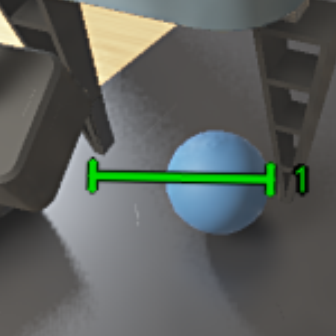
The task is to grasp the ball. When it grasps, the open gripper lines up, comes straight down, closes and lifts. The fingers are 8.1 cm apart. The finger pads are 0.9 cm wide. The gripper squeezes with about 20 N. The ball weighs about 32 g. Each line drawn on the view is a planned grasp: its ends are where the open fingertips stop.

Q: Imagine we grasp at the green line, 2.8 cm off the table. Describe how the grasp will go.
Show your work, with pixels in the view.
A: Open fingertips: (92, 175) and (270, 179)
Way in: clear.
The fingers overlap it by 1.9 cm from their tips.
Width at the pads: 4.5 cm
Once gripped, the pads press on it about 10° from head-on.
Weight: about 32 g
Center of mass: (218, 182), 0.2 cm horizontally from the middle of where it's gripped
The pads can hold that.
Answer: It's held firmly, and lifts cleanly.
